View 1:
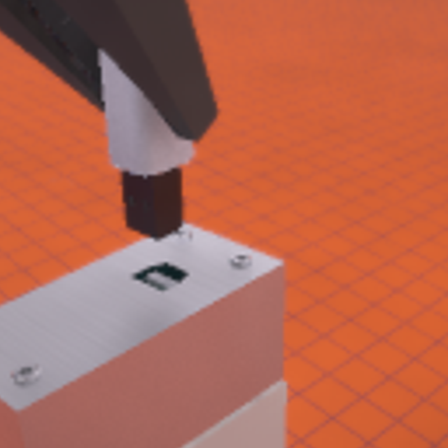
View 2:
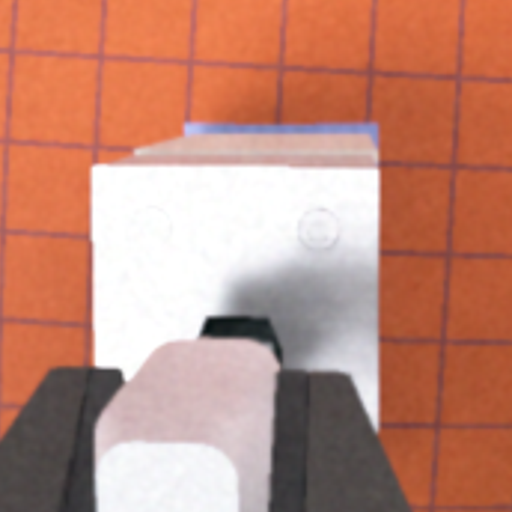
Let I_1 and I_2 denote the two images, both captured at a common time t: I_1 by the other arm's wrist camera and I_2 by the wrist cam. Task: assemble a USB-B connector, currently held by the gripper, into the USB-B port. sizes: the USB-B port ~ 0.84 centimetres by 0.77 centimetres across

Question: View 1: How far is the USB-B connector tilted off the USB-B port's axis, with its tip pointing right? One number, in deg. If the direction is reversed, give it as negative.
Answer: 0.0
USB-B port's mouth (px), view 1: (162, 275)
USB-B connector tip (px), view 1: (157, 227)
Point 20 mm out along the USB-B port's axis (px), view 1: (153, 168)
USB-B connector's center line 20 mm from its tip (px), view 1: (148, 114)
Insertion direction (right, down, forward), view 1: [0.06, 0.86, 0.51]
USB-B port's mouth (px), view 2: (237, 356)
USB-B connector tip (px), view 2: (226, 378)
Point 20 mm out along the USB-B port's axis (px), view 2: (215, 407)
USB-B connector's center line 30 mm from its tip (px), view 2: (183, 479)
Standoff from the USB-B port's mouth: 9.3 mm
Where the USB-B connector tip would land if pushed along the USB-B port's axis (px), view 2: (235, 356)
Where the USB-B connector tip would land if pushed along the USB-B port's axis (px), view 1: (161, 275)
